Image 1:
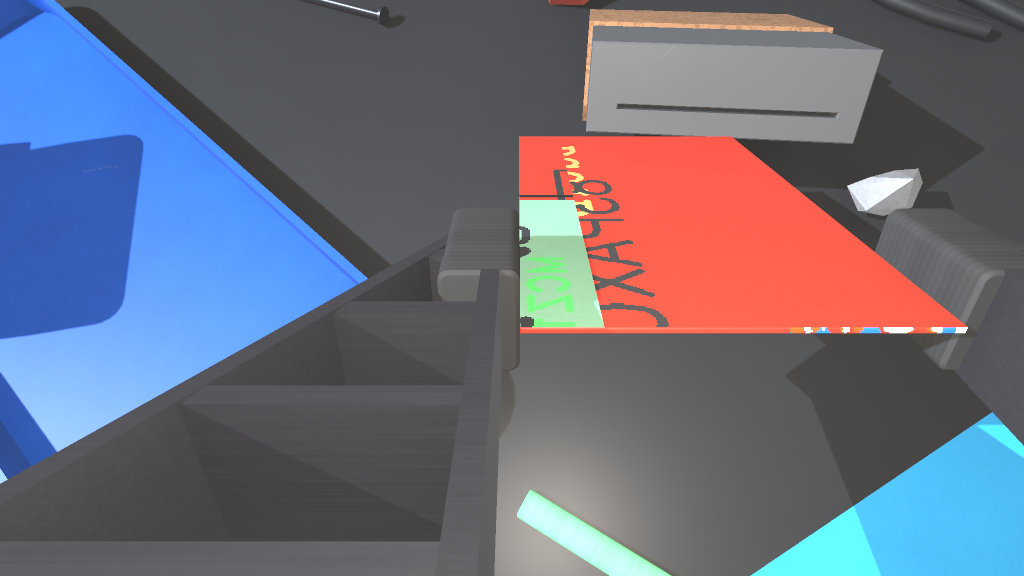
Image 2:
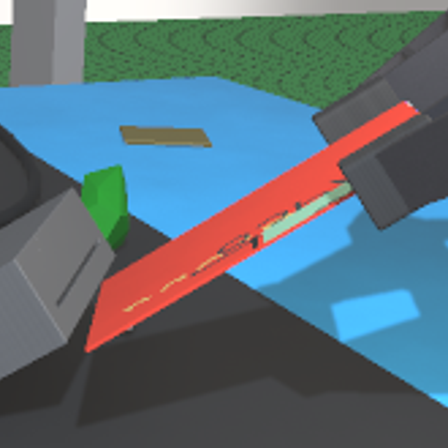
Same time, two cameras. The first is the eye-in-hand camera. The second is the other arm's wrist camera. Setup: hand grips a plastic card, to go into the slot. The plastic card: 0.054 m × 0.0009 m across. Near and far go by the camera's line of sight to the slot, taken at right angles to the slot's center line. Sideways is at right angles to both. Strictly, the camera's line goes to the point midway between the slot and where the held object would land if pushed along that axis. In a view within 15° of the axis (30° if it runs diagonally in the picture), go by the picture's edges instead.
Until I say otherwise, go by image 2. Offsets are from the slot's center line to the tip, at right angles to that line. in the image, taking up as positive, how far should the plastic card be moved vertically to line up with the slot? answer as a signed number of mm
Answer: +10.9 mm
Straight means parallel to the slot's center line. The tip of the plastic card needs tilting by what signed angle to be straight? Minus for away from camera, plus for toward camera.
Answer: -6°
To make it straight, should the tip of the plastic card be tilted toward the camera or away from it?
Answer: The tip should be tilted 6° away from the camera.
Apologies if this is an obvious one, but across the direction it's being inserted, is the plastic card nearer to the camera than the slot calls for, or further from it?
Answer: nearer
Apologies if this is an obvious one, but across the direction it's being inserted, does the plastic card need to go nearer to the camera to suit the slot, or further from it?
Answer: further
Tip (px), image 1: [624, 137]
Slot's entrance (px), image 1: [725, 111]
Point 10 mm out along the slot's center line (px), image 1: [734, 121]
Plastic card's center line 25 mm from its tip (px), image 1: [644, 169]
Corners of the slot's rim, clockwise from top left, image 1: [621, 104], [833, 113], [832, 118], [621, 109]
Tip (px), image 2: [95, 314]
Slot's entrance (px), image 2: [80, 270]
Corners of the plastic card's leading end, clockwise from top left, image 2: [101, 283], [103, 286], [87, 350], [85, 347]
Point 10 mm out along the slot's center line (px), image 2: [113, 252]
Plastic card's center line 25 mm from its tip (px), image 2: [187, 259]
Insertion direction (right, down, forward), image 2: [-0.81, 0.50, 0.32]
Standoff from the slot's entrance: 5.7 mm
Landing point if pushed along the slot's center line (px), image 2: [74, 325]
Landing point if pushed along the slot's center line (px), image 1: [623, 131]
